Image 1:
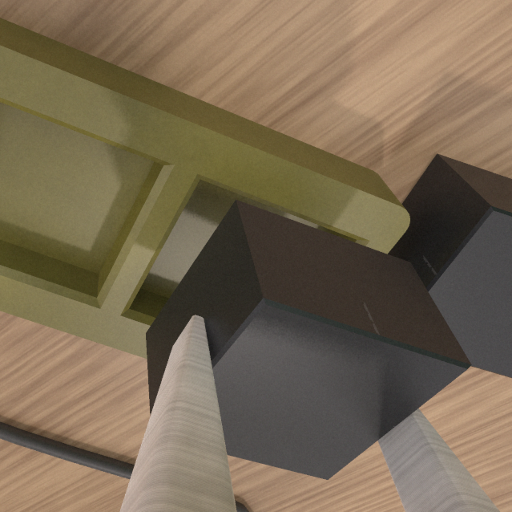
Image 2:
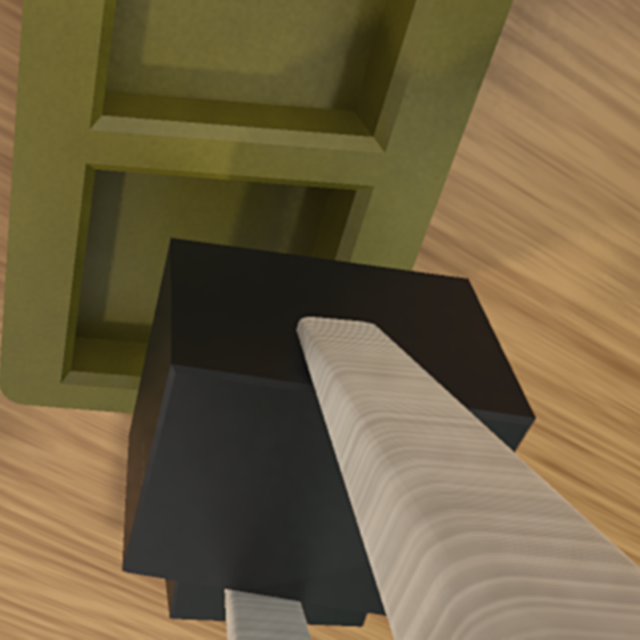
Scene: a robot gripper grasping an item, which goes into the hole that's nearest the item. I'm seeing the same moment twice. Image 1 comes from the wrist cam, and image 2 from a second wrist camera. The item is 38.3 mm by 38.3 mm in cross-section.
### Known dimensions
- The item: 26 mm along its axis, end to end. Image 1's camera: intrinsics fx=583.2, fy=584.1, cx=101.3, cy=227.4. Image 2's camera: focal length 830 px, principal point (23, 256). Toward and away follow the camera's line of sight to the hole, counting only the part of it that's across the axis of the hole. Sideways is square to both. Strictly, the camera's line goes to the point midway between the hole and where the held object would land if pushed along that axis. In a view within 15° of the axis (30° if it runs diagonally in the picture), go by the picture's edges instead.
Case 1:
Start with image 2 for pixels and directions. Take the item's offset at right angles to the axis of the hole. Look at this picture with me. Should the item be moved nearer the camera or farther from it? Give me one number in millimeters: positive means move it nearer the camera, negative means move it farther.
+3.2 mm
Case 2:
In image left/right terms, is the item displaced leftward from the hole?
No
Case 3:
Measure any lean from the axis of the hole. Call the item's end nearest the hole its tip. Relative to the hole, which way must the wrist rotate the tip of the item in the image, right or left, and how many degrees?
Left, 6 degrees
